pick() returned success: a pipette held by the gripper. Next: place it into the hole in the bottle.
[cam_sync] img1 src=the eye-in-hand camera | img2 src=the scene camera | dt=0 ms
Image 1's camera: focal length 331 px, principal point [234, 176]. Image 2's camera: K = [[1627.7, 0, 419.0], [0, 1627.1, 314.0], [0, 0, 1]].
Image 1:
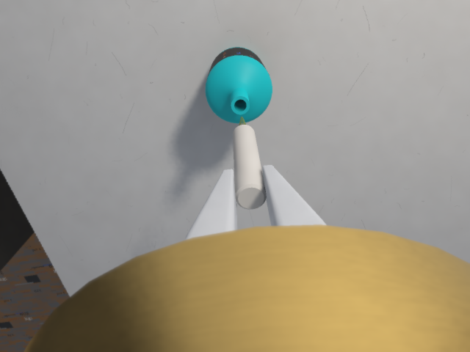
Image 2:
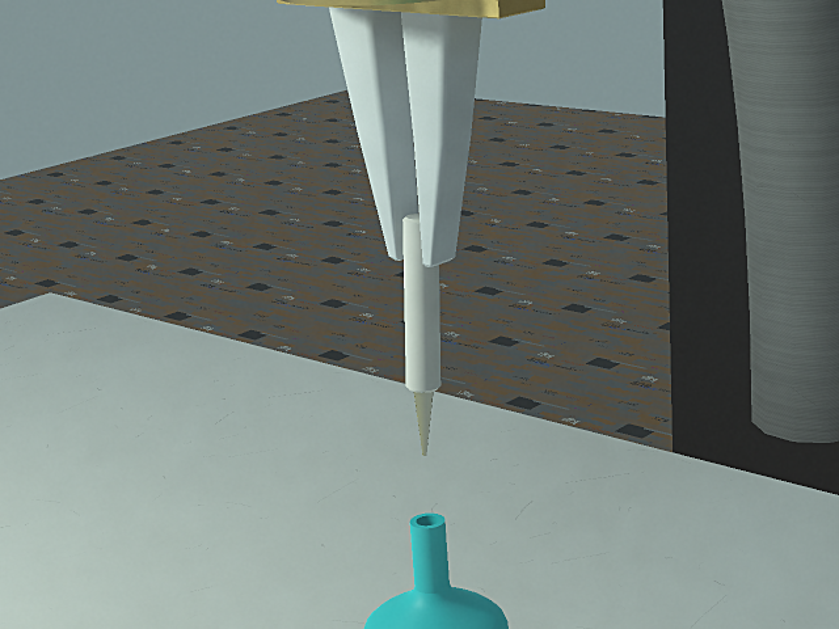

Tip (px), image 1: [241, 117]
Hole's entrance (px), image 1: [240, 105]
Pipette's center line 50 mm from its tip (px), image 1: [246, 156]
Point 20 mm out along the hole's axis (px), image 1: [241, 113]
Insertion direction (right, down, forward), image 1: [-0.01, -0.45, 0.89]
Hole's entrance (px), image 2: [427, 520]
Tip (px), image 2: [424, 455]
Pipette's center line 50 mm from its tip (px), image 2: [422, 316]
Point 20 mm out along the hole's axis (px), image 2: [423, 468]
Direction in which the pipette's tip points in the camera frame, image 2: [0.02, 0.97, 0.26]
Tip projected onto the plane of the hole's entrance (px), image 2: [429, 519]
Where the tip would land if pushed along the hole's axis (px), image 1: [240, 106]

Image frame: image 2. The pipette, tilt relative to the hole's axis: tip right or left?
Left

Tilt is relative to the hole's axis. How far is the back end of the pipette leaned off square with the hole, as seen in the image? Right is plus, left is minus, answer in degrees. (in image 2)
3°

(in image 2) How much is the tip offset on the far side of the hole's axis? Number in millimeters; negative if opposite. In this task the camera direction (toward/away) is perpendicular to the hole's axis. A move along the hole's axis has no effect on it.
+0.6

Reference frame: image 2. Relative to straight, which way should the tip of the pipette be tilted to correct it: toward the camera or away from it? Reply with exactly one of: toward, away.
away

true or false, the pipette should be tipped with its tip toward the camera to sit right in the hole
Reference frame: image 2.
false
